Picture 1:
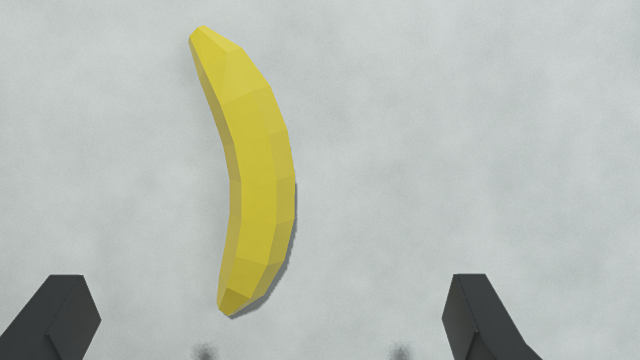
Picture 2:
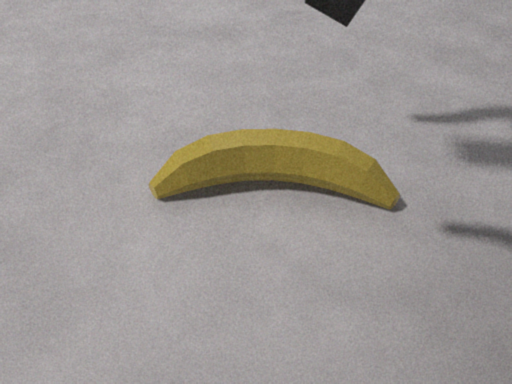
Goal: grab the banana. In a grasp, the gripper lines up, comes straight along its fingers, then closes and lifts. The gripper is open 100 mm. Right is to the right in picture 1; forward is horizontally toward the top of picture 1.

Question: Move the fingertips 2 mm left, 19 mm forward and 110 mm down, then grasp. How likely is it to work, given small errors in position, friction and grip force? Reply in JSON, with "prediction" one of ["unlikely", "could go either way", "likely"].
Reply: {"prediction": "likely"}

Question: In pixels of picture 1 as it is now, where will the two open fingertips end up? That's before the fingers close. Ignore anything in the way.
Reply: [190, 176] and [379, 176]

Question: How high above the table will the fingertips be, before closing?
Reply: 12 mm

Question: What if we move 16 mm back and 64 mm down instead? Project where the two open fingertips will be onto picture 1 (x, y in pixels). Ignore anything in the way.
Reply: [169, 269] and [398, 269]

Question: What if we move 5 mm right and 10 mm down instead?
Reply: [124, 283] and [450, 282]
